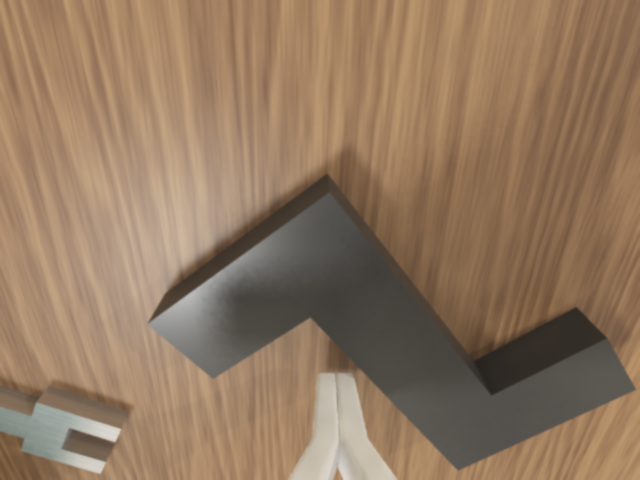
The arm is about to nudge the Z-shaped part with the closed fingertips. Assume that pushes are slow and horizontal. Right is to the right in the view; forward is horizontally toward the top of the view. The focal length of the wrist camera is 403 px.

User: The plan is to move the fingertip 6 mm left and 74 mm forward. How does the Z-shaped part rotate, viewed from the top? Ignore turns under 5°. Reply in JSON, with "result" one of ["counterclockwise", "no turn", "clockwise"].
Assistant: {"result": "clockwise"}

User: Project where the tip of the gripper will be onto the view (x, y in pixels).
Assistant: (316, 176)

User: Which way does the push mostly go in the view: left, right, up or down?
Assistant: up

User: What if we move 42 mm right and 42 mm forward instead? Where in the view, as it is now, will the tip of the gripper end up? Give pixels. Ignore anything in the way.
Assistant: (479, 282)
